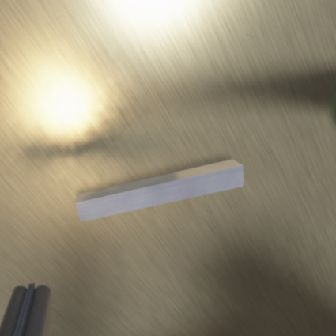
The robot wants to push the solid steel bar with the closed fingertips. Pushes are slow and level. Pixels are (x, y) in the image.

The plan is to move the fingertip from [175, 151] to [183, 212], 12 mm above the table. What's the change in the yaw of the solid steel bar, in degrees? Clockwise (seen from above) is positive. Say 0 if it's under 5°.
34
